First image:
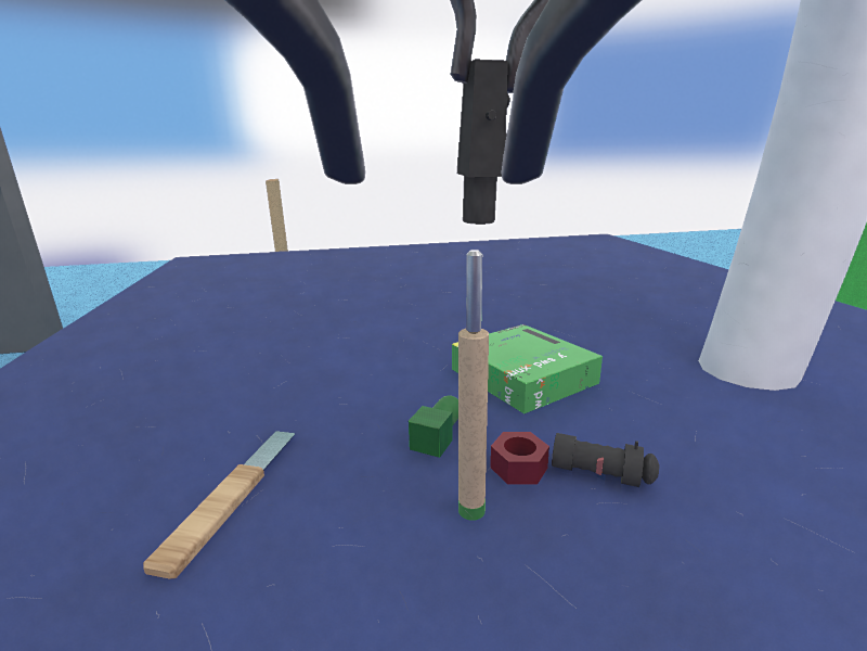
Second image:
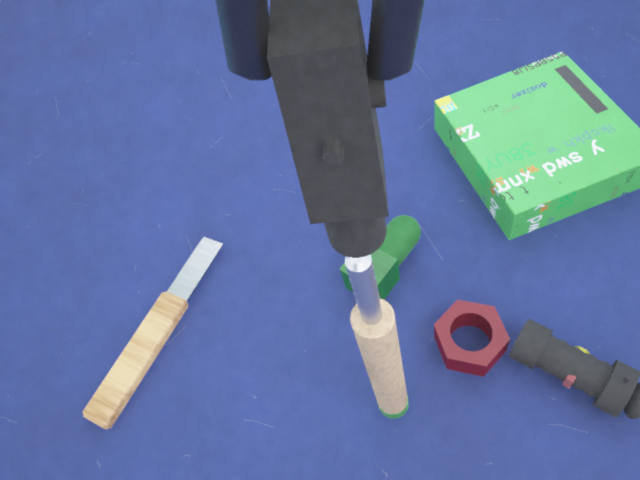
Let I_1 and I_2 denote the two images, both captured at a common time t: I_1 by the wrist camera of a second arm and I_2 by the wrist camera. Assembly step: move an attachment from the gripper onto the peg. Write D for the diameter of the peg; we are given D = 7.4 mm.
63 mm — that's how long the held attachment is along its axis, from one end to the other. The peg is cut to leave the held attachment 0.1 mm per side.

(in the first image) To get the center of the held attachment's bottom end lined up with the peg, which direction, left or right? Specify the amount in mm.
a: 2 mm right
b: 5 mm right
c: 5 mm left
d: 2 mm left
d
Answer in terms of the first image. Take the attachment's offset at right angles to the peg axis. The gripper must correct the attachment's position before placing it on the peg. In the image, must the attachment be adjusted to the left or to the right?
To the left
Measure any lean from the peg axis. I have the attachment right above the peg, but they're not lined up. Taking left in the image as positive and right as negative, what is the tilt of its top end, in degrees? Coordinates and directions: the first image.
-2°
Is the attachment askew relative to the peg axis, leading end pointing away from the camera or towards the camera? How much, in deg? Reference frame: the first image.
Away, 2°
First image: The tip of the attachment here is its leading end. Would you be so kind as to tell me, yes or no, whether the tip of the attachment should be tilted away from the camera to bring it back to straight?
No
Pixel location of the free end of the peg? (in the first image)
(474, 250)
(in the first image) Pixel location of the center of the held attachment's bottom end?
(478, 221)
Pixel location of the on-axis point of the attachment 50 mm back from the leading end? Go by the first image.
(483, 99)
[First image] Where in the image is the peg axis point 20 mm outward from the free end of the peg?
(475, 206)
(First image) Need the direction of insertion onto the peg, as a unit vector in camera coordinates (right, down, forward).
[0.02, 0.94, 0.35]
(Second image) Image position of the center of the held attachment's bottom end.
(357, 232)
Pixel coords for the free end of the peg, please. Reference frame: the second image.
(357, 257)
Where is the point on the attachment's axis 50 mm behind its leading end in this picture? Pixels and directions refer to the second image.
(326, 85)
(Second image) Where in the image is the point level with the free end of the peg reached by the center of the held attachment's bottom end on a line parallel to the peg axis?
(363, 258)
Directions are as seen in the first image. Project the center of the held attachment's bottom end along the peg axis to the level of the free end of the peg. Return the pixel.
(478, 250)
